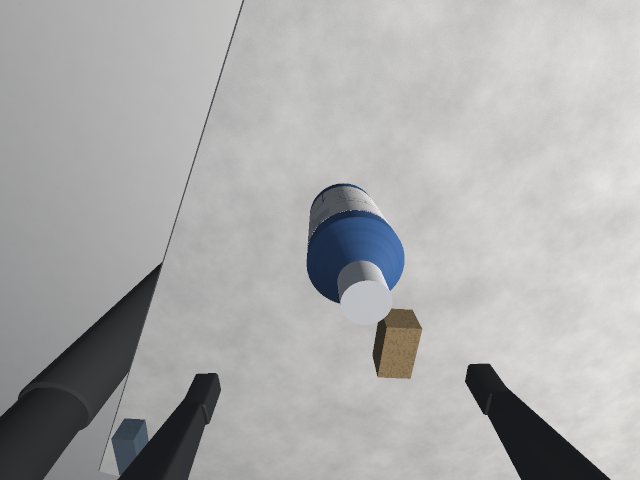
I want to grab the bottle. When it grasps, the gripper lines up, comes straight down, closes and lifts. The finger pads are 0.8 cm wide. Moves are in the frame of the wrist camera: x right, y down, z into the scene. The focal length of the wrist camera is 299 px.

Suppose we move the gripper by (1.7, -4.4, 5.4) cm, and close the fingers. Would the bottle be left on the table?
No
